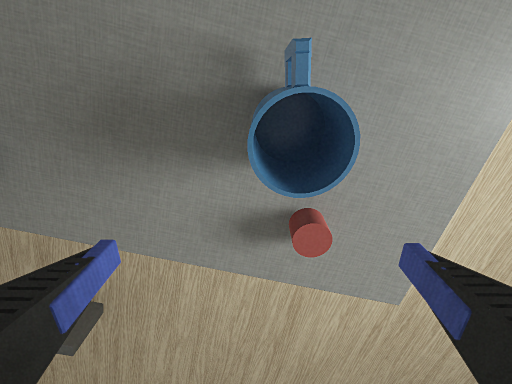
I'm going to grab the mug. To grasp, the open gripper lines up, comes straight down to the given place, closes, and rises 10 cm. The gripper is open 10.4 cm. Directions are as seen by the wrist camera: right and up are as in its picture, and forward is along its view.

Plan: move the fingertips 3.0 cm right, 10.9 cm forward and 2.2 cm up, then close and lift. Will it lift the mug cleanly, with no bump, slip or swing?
No.

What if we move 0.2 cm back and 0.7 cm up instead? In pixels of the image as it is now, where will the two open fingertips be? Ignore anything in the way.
(116, 233) and (403, 236)

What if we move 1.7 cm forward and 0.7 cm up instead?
(139, 226) and (378, 228)

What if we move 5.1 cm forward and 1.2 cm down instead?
(167, 250) and (349, 252)

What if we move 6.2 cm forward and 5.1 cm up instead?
(173, 145) and (342, 146)

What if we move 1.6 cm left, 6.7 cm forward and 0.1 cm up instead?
(150, 225) and (314, 227)

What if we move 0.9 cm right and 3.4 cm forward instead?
(173, 235) and (380, 237)

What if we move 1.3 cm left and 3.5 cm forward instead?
(131, 235) and (335, 237)
